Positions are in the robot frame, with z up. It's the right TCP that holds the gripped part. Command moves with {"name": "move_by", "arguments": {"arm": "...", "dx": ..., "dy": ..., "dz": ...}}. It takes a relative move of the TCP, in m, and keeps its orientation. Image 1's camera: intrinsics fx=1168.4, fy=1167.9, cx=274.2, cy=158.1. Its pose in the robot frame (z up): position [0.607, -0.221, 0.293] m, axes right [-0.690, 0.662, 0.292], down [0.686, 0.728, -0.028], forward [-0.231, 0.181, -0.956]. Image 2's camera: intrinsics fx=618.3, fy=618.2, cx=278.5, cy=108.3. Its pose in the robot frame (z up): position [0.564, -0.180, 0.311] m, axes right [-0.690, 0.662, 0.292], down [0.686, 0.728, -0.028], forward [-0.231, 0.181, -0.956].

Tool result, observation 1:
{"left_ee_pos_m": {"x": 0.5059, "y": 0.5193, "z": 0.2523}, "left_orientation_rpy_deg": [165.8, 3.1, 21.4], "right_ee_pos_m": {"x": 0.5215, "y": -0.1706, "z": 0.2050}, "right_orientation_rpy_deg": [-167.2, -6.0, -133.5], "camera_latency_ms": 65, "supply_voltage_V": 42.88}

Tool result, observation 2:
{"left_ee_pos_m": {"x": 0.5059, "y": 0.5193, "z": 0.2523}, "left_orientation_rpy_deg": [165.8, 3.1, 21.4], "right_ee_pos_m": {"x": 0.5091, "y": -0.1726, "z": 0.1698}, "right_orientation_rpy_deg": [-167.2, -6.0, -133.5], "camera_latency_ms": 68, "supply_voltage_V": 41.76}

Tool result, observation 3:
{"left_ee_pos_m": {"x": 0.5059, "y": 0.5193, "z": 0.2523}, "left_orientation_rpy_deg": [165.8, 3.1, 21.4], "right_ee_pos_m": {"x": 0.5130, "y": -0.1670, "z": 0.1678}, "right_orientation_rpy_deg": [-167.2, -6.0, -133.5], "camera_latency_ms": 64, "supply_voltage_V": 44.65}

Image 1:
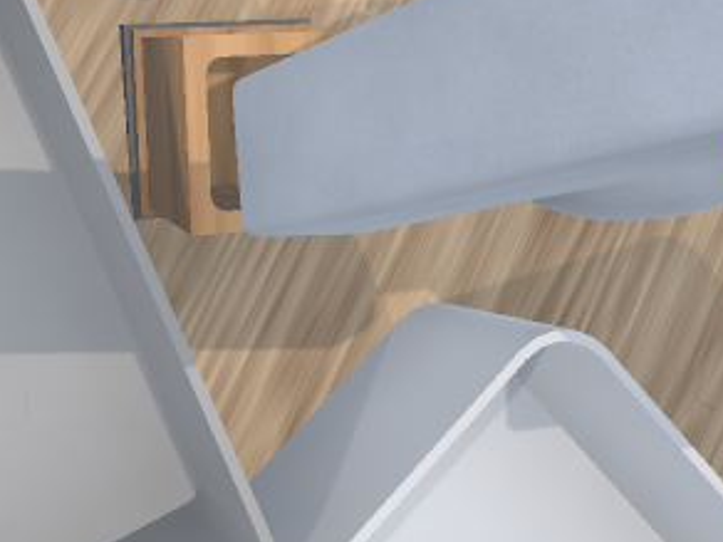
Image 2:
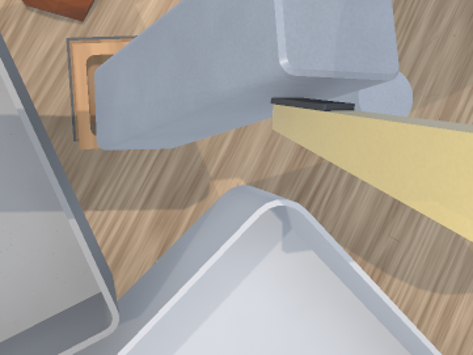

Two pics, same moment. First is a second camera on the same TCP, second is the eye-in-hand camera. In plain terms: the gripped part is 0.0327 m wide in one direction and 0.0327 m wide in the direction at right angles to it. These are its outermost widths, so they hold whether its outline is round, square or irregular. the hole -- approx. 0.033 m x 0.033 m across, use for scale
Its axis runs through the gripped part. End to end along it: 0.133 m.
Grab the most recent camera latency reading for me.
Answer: 64 ms

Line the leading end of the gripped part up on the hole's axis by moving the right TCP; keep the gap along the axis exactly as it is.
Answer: {"name": "move_by", "arguments": {"arm": "right", "dx": -0.0024, "dy": -0.0048, "dz": 0.0006}}

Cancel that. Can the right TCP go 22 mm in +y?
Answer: {"name": "move_by", "arguments": {"arm": "right", "dx": 0.0000, "dy": 0.0220, "dz": 0.0000}}
